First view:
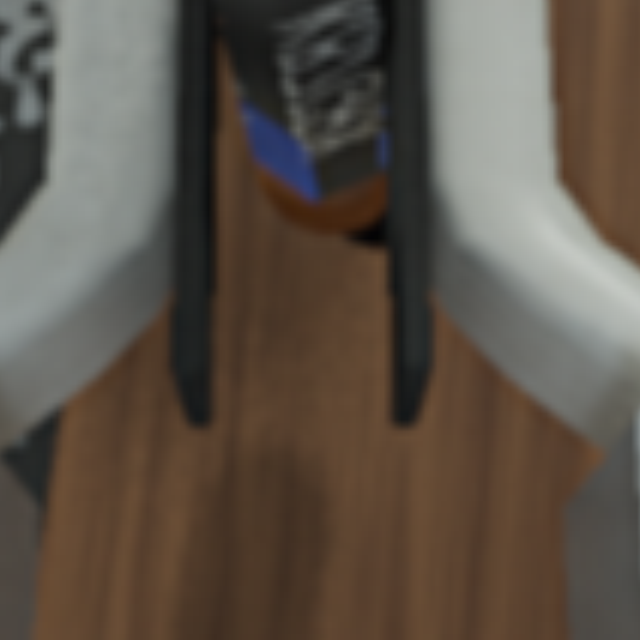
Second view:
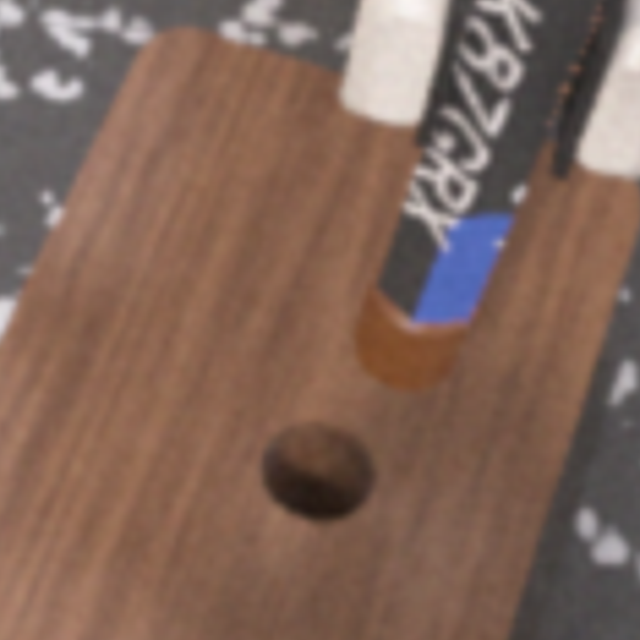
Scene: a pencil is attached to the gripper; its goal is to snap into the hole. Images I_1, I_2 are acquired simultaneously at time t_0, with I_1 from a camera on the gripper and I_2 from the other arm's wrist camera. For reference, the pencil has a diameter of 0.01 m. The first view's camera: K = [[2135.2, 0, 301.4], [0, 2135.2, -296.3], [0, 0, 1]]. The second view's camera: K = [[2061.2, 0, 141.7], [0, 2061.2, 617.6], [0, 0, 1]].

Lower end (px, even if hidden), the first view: (329, 167)
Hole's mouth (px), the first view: (387, 178)
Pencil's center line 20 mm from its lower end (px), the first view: (317, 88)
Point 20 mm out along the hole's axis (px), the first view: (398, 102)
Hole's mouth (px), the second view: (318, 471)
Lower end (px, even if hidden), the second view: (402, 352)
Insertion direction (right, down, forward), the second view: [-0.06, 0.45, 0.89]
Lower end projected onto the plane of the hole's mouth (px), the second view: (373, 450)
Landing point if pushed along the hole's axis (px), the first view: (327, 228)
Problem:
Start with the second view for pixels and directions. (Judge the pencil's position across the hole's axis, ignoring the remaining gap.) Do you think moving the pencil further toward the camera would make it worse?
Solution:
No
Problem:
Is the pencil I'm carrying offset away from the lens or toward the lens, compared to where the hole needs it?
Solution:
It's offset away from the lens.
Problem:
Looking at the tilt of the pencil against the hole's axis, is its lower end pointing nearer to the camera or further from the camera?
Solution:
Nearer
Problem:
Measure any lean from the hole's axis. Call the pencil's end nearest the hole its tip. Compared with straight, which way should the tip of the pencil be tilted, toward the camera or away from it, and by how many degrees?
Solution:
Away from the camera, 2°
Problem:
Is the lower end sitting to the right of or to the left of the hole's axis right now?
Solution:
Right
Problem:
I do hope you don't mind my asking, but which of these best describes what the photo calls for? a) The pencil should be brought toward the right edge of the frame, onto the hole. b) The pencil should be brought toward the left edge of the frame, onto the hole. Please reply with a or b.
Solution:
b
